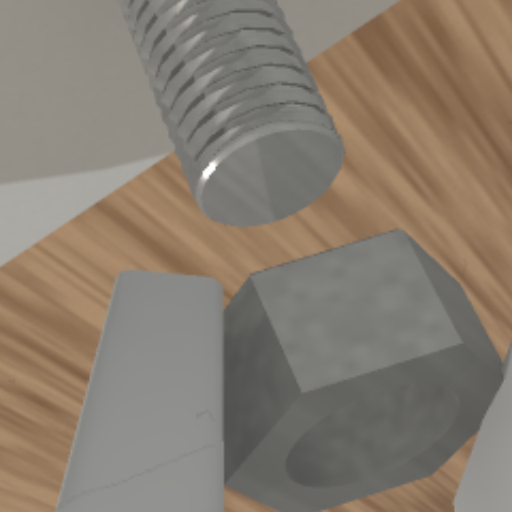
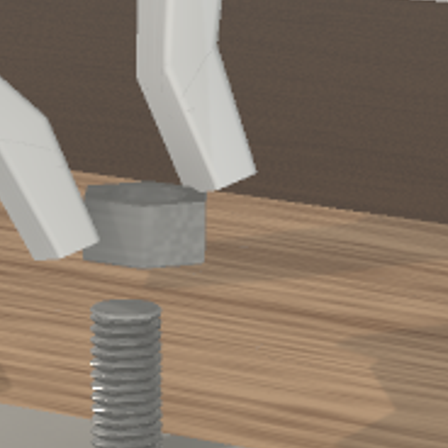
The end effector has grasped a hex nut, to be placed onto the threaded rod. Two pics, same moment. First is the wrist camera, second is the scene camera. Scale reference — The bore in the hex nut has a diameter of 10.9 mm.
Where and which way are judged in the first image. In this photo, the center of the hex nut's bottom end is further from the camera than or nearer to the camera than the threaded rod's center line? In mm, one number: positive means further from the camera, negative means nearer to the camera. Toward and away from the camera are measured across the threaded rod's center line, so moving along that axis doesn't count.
+4.6
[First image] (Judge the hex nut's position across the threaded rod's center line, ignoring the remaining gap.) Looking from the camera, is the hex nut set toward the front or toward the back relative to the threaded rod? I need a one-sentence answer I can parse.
It is set toward the back.
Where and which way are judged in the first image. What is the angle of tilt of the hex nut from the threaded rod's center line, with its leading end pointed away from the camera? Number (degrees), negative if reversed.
0
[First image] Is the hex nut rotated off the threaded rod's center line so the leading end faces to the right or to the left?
Left
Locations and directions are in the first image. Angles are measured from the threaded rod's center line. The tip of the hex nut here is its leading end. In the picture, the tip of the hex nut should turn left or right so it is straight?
right
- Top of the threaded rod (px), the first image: (271, 180)
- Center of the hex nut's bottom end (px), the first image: (319, 323)
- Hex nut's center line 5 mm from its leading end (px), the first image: (349, 389)
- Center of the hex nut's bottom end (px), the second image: (144, 255)
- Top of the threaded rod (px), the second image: (125, 307)
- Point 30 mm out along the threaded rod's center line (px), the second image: (124, 90)
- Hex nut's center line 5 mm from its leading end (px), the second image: (145, 219)
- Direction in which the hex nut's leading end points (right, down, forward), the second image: [0.01, 0.99, 0.16]
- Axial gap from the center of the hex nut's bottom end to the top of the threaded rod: 8.1 mm
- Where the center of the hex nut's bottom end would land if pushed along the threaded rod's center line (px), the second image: (144, 314)
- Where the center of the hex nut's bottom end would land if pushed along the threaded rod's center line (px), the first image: (276, 222)
